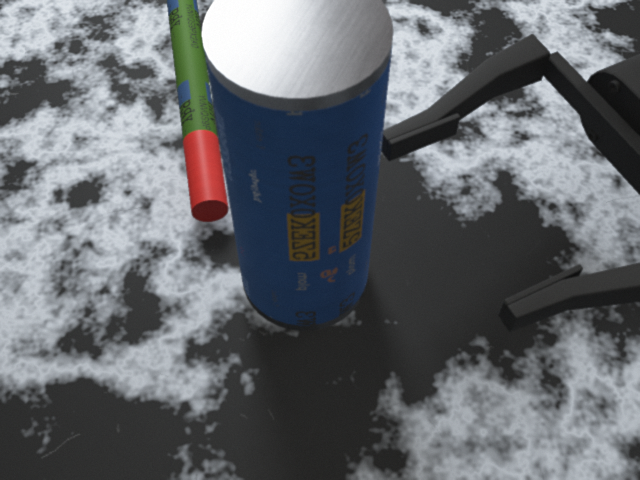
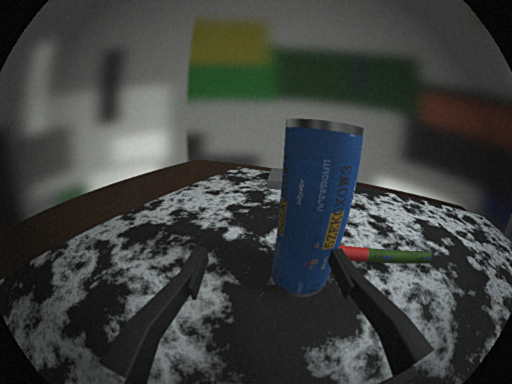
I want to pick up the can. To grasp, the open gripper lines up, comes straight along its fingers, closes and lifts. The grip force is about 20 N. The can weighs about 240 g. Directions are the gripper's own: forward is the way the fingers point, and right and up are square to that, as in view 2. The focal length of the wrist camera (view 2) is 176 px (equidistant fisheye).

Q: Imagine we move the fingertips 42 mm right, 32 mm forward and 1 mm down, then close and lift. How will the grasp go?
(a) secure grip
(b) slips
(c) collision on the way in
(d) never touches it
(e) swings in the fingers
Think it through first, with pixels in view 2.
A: Open fingertips: (275, 229) and (360, 227)
Their height above the table: 57 mm
Way in: clear.
The fingers overlap it by 21 mm from their tips.
Width at the pads: 50 mm
Once gripped, the pads press on it about 15° from head-on.
Weight: about 240 g
Center of mass: (313, 214)
The pads can hold that.
Answer: a

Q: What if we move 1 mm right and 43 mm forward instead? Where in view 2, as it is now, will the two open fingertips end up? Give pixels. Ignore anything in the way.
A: (222, 219) and (313, 221)

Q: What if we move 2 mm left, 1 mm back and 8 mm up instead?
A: (202, 244) and (329, 246)

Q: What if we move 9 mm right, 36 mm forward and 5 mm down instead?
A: (230, 229) and (322, 231)

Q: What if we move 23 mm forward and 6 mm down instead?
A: (216, 239) and (317, 241)

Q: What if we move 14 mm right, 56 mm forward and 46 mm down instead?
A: (241, 253) and (313, 253)

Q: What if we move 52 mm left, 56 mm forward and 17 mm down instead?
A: (173, 223) and (248, 229)

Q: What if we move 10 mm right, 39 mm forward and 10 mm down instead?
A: (232, 232) and (321, 233)
